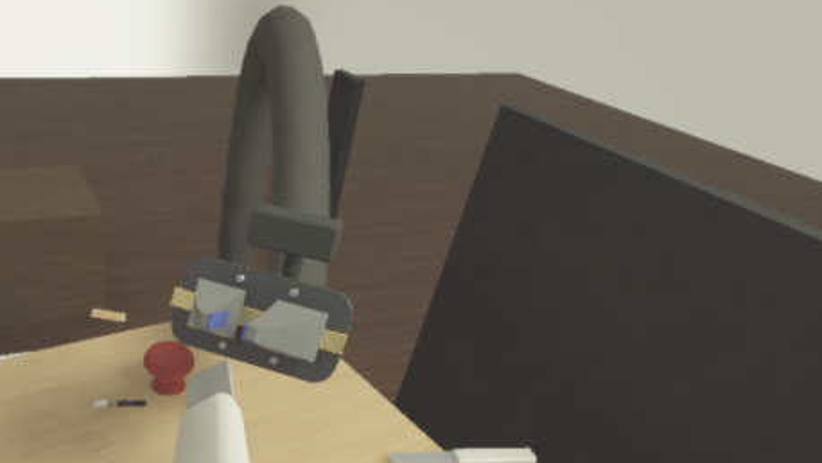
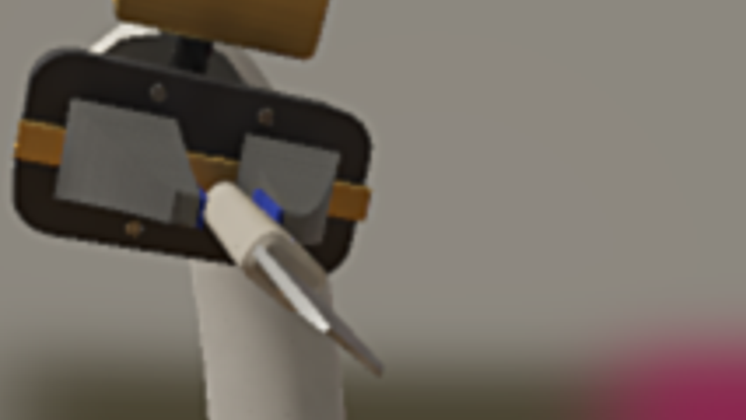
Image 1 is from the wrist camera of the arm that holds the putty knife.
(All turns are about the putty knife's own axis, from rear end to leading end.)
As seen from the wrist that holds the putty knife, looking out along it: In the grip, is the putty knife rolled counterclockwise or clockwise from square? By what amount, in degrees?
Counterclockwise, 30 degrees
